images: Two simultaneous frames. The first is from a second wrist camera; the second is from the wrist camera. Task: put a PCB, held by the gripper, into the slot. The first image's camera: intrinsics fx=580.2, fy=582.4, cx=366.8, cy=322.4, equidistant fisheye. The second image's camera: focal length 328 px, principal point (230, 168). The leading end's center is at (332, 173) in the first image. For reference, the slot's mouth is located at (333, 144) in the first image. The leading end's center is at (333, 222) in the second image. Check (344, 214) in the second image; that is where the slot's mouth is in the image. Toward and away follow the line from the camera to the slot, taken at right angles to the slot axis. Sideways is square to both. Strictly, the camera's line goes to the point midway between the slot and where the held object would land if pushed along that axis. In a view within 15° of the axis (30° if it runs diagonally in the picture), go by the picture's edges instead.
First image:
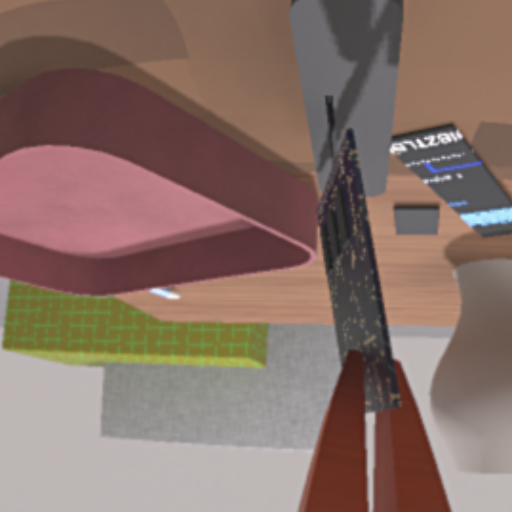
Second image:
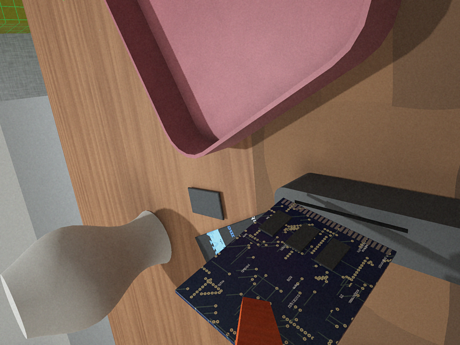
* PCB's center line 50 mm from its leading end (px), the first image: (359, 343)
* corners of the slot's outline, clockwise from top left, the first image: (324, 96), (332, 96), (339, 181), (334, 180)
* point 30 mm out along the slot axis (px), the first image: (328, 239)
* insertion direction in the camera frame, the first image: [0.02, -0.98, 0.17]
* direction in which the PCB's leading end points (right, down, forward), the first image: [-0.16, -0.97, 0.15]
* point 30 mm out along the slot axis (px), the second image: (309, 242)
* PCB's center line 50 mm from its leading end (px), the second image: (263, 299)
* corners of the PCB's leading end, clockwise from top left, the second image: (284, 197), (395, 250), (394, 253), (284, 200)
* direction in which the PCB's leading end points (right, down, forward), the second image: [0.68, -0.45, 0.58]
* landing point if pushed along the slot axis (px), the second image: (343, 214)
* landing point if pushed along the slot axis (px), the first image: (333, 144)
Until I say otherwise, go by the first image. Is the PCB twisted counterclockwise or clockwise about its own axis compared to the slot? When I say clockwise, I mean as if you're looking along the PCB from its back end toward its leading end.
clockwise
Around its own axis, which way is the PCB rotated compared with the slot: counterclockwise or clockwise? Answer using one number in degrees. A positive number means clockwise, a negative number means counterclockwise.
+12
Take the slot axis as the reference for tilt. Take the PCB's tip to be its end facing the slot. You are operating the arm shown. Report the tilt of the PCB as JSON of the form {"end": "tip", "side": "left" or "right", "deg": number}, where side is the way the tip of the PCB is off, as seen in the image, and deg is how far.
{"end": "tip", "side": "left", "deg": 11}
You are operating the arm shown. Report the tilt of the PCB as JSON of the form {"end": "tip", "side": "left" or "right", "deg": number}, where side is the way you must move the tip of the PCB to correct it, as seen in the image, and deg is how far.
{"end": "tip", "side": "right", "deg": 11}
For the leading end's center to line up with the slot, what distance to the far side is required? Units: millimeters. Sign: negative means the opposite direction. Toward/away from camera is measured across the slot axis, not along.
0
